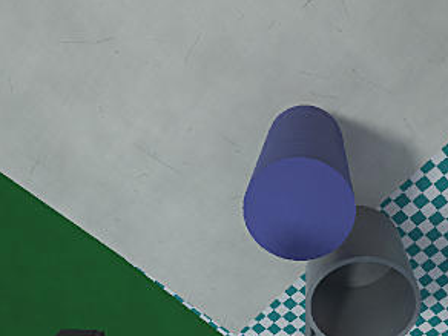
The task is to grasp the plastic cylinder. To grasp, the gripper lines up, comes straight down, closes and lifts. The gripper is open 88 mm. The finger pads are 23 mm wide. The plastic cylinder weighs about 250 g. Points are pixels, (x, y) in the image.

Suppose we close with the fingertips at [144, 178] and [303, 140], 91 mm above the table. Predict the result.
A finger hits the plastic cylinder on the way in.
